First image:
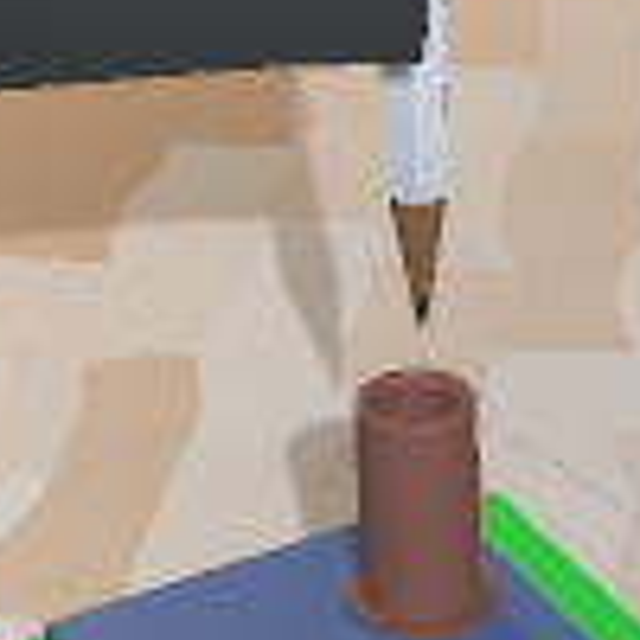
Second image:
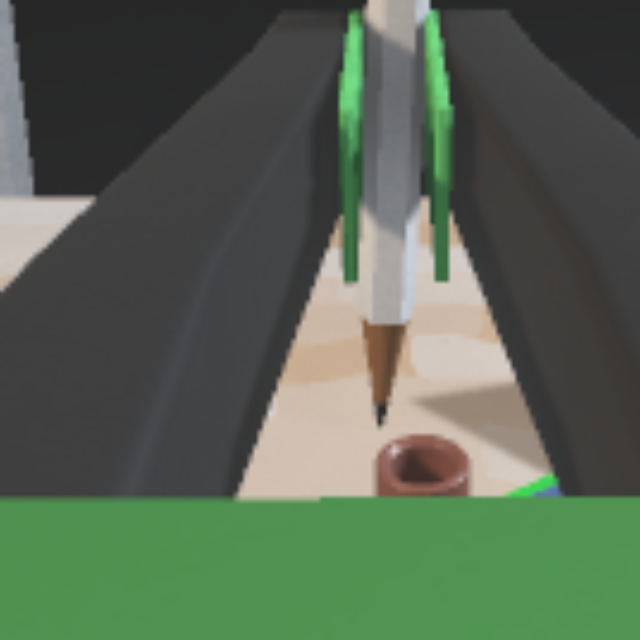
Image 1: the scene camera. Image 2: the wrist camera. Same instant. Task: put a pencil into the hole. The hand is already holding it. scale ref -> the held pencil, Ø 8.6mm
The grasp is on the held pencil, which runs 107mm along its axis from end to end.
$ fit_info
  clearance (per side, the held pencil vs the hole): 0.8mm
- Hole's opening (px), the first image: x=415, y=397
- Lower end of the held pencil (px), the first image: x=422, y=326
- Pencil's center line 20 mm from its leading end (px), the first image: x=417, y=183
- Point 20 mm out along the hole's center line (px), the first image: x=410, y=251
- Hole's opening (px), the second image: x=422, y=460
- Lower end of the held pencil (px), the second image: x=380, y=425
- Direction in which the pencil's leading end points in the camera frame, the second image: [-0.04, 0.94, 0.34]
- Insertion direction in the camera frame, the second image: [0.02, 0.94, 0.34]
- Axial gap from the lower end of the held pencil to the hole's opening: 6 mm
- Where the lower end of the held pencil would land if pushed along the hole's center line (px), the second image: x=380, y=459
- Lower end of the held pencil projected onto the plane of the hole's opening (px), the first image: x=423, y=369
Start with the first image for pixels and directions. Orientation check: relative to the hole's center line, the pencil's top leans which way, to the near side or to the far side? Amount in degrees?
Near side, 3°
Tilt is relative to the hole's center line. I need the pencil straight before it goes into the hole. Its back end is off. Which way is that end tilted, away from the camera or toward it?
Toward the camera.
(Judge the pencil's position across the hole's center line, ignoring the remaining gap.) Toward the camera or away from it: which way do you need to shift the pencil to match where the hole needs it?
Toward
